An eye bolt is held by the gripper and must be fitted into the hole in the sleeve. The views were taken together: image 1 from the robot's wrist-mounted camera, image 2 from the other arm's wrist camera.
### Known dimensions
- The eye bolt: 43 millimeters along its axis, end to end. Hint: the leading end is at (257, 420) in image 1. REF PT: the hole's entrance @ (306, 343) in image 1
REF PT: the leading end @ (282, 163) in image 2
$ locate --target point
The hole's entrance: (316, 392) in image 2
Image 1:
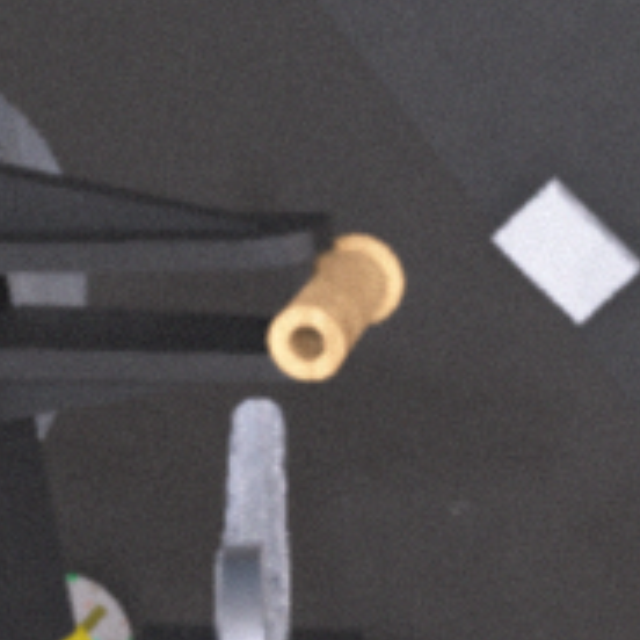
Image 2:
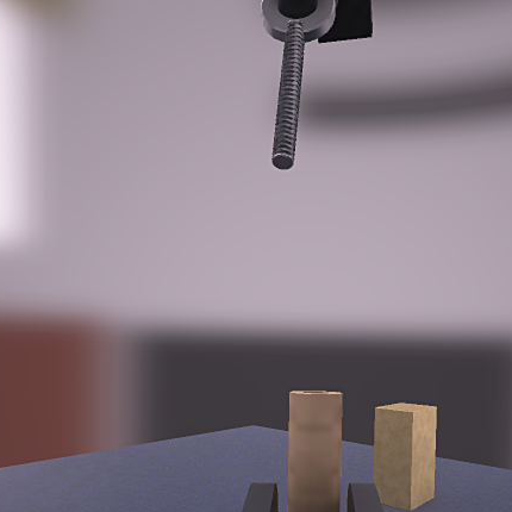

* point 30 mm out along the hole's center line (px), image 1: (218, 454)
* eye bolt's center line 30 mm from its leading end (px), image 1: (253, 624)
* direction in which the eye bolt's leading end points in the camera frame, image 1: [0.05, -0.28, 0.96]
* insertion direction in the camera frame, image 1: [0.33, -0.27, 0.91]
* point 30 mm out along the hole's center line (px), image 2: (319, 201)
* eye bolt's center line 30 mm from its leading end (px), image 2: (295, 32)
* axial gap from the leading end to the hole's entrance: 39 mm
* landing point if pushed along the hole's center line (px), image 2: (277, 389)
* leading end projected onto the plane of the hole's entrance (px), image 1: (366, 279)
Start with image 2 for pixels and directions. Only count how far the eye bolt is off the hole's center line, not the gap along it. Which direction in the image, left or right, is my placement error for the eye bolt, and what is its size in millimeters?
Left, 6 mm
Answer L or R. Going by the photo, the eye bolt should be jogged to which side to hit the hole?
R
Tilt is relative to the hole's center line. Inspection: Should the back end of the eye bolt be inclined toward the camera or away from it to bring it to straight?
The back end should be inclined 16° toward the camera.
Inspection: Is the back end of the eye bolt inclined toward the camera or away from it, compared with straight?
The back end is inclined 16° away from the camera.
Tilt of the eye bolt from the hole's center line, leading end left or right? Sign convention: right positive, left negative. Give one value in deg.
-3
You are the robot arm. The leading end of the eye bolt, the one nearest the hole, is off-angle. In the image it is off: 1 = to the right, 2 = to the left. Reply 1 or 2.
2
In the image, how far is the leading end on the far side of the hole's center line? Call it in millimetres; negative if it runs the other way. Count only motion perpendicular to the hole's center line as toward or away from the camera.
8
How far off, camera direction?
8 mm too far from the camera.
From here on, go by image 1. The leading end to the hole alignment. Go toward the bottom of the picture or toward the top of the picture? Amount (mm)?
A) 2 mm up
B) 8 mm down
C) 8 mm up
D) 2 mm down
B
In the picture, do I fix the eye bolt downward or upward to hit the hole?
Fix it downward in the picture.
